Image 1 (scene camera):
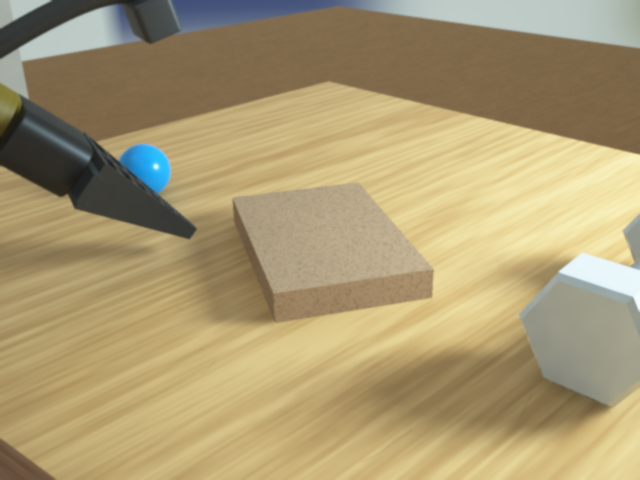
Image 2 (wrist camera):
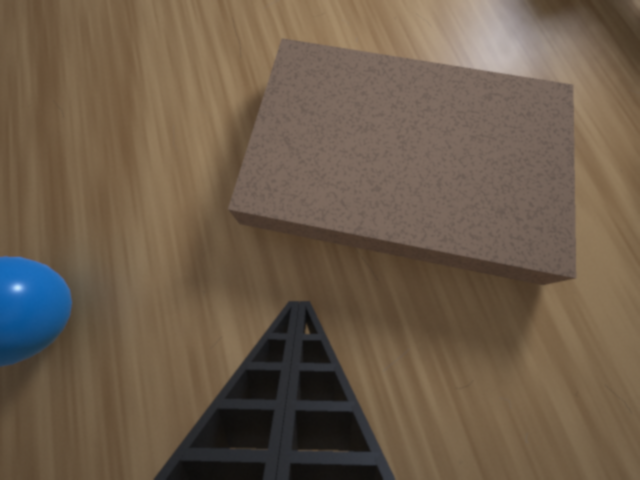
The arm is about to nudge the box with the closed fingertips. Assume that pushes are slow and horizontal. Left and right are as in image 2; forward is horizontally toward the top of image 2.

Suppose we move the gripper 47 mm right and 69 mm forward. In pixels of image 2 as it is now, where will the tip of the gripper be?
(399, 162)

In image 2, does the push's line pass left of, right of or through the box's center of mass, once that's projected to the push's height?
Through it

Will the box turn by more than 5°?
No.
